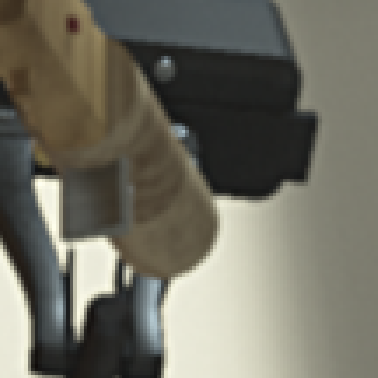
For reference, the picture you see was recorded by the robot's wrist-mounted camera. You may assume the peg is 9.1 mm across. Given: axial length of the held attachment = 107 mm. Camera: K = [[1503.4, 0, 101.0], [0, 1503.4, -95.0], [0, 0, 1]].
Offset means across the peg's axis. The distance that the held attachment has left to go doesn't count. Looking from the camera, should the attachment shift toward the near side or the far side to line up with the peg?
Near side

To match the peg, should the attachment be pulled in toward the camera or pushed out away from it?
Pulled in

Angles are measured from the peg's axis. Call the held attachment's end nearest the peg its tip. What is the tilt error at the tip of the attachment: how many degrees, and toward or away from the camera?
17° away from the camera

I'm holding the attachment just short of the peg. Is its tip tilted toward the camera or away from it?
Away from the camera.

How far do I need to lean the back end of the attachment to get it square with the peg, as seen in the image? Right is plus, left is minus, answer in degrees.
21°

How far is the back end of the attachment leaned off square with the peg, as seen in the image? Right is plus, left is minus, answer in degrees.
-21°

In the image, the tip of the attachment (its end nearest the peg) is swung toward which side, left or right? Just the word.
right

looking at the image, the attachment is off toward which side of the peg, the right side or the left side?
the right side
